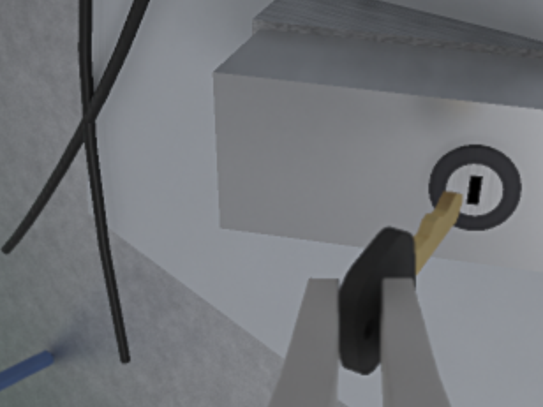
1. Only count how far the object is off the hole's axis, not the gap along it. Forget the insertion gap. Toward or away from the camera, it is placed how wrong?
Too much toward the camera
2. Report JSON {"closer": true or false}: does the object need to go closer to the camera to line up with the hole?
{"closer": false}
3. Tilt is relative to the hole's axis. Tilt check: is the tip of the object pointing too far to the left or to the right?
right
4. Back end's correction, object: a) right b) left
a
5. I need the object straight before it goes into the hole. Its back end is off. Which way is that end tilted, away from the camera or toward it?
Away from the camera.
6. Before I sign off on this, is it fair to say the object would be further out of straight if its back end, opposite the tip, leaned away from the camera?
Yes
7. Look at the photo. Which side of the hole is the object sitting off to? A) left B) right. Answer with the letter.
A
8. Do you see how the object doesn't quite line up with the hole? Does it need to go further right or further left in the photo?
It needs to go further right.
